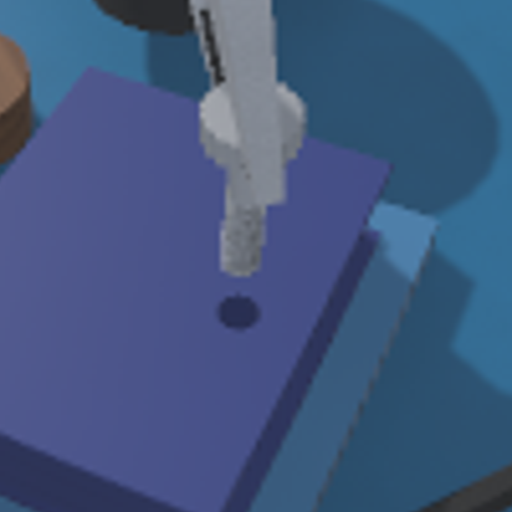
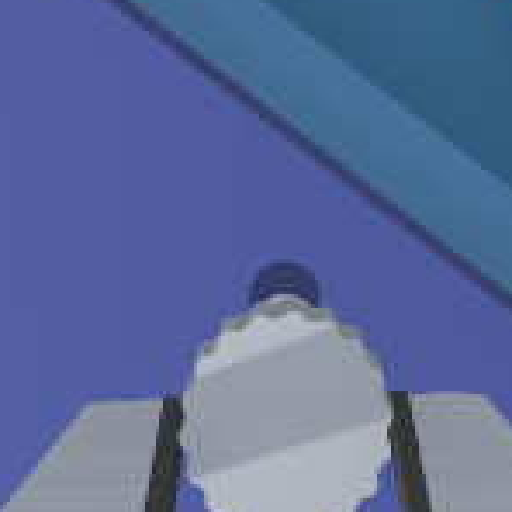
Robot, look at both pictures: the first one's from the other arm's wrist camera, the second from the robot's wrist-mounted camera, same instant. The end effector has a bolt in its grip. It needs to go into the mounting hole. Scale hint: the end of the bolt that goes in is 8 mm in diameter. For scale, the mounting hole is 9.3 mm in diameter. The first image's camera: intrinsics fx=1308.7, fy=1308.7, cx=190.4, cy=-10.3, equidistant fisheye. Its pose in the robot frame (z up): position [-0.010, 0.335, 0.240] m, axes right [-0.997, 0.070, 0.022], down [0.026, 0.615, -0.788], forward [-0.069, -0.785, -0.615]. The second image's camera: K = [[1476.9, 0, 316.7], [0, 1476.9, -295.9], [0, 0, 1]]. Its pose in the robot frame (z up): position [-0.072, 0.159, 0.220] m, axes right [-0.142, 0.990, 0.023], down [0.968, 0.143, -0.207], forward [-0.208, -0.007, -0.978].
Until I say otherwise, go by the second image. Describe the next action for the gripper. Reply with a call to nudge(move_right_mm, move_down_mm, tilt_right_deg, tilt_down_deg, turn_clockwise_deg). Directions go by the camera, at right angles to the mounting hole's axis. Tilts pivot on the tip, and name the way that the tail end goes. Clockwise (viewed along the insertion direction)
nudge(0.0, -0.3, 0, 0, 0)
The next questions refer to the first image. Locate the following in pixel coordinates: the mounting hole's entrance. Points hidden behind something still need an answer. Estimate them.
[238, 312]
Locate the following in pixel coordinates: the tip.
[241, 262]
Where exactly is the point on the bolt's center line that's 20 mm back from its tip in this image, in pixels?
[246, 196]
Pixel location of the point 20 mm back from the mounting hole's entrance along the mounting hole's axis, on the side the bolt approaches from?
[243, 251]
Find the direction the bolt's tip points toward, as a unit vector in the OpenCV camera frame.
[-0.02, 0.79, 0.62]
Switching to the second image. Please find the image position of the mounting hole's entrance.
[284, 299]
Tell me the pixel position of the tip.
[285, 328]
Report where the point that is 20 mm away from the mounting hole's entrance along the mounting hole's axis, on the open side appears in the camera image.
[285, 331]
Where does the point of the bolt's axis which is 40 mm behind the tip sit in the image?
[286, 419]
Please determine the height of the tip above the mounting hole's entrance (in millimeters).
17 mm
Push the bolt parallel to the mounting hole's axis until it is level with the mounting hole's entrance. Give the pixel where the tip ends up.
[284, 301]
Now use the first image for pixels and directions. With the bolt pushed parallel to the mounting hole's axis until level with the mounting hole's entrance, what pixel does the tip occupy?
[237, 312]
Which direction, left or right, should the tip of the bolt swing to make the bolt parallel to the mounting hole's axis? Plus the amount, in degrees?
0°
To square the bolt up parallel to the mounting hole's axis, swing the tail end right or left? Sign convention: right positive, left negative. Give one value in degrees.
0
